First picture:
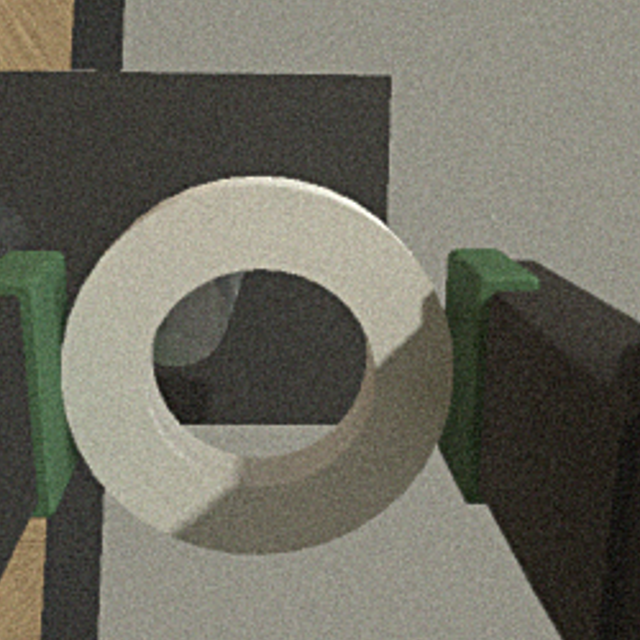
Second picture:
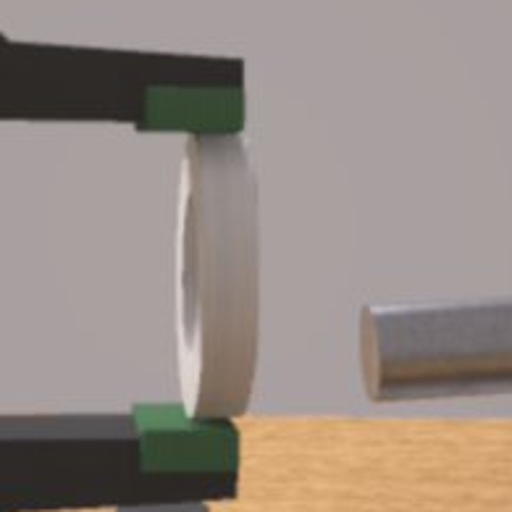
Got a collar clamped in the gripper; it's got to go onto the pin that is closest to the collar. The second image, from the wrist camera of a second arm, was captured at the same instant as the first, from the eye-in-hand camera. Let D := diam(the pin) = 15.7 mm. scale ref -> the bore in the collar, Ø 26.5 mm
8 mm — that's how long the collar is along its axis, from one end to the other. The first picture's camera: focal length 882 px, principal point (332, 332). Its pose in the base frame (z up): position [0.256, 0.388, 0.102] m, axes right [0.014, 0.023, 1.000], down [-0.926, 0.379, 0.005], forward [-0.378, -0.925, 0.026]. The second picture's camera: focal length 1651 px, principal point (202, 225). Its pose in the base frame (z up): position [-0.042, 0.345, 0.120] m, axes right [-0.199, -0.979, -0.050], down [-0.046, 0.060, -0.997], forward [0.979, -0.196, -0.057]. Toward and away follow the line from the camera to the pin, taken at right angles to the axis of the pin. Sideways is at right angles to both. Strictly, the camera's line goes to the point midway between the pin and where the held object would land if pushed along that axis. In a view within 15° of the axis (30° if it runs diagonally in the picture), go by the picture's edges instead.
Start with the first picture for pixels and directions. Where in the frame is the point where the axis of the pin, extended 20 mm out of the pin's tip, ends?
(148, 358)
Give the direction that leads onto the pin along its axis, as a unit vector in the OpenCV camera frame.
[-0.02, -0.28, 0.96]
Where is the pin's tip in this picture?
(172, 314)
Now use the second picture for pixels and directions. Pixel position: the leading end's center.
(241, 275)
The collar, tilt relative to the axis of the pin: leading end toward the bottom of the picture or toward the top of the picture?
Down
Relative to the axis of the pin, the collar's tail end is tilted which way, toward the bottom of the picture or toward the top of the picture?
Up
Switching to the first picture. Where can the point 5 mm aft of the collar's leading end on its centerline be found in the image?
(261, 372)
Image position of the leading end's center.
(260, 359)
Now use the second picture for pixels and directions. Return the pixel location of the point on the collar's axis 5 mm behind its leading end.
(209, 275)
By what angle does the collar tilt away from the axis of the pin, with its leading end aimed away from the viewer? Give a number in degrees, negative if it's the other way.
0.5
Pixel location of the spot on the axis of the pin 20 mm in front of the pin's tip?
(245, 361)
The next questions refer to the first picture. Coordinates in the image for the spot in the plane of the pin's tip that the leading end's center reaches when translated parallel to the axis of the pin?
(268, 316)
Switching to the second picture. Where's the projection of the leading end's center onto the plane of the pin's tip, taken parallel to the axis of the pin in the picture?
(365, 267)
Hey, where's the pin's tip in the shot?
(368, 353)
